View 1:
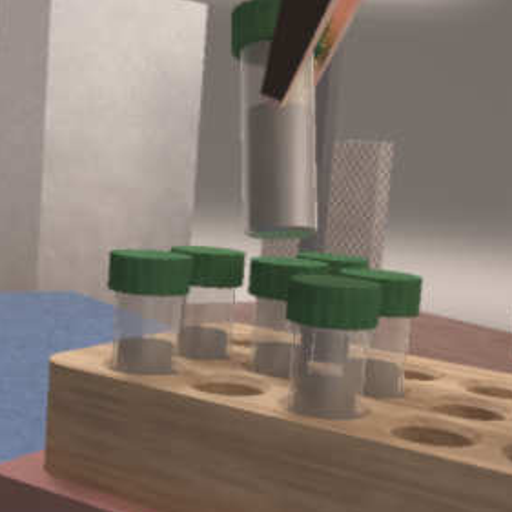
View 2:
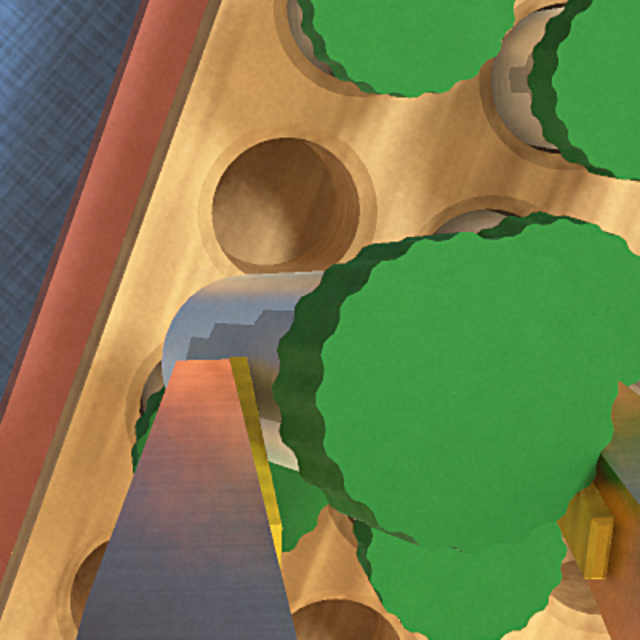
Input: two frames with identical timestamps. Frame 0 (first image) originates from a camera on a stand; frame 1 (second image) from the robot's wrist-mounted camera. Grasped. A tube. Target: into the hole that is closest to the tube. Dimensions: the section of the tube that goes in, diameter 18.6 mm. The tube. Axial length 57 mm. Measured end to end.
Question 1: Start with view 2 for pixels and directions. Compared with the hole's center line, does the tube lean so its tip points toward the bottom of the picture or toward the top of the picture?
down
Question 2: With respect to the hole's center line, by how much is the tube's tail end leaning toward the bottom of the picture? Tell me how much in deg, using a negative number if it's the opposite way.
-8
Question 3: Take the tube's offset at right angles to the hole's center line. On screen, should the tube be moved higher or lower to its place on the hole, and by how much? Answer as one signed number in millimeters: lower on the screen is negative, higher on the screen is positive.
+12.4 mm
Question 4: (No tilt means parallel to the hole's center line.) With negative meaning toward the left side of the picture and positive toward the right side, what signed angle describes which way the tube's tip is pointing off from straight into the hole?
-11°
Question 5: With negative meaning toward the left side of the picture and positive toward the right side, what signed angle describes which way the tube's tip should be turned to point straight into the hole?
+11°
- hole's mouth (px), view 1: (228, 384)
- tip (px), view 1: (280, 235)
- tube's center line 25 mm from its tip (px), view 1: (278, 137)
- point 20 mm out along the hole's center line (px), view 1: (234, 311)
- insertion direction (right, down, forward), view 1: [-0.08, 0.99, 0.12]
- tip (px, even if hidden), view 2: (243, 361)
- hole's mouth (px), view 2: (287, 213)
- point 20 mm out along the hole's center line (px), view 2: (307, 227)
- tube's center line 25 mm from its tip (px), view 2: (320, 372)
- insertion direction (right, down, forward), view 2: [0.01, -0.15, 0.99]
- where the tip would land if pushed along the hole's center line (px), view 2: (213, 305)
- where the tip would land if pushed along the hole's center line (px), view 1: (266, 398)
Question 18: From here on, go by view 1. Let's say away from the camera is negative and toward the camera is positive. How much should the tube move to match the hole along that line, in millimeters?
-11.8 mm
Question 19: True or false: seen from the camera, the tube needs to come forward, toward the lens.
False
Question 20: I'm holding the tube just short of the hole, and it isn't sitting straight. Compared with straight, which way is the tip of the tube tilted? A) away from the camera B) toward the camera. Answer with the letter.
B
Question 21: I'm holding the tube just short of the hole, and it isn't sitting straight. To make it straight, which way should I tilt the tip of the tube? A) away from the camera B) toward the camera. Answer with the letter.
A
